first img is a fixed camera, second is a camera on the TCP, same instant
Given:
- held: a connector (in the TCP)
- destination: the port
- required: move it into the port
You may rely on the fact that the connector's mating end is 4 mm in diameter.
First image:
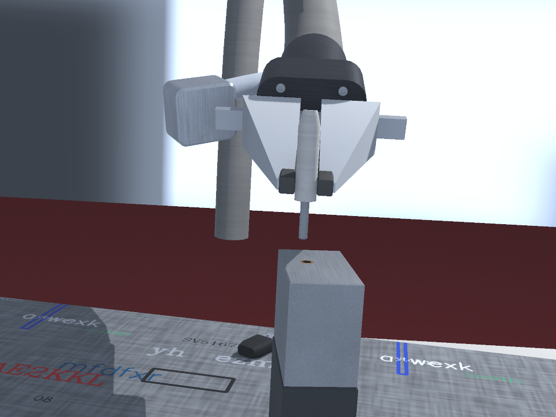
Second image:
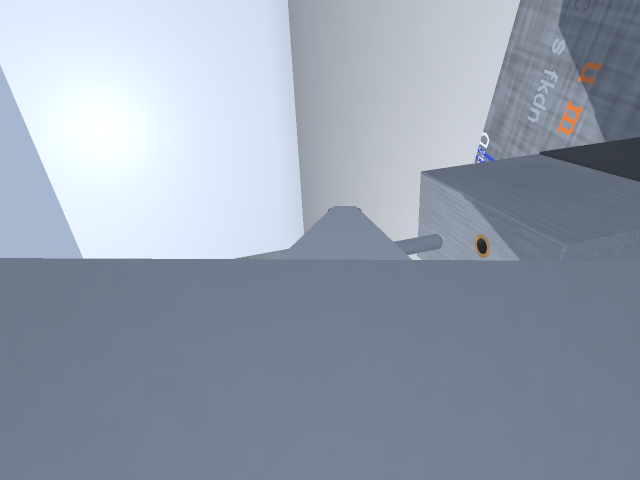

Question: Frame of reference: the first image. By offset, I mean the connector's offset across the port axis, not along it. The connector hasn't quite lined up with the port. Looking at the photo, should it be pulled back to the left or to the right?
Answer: It should be pulled back to the right.
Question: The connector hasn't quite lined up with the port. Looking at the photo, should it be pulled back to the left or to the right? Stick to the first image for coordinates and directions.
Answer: It should be pulled back to the right.
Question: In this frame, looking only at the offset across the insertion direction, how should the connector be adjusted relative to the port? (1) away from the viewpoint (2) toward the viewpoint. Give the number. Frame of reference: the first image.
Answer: 1
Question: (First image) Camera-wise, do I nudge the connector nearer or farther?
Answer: farther
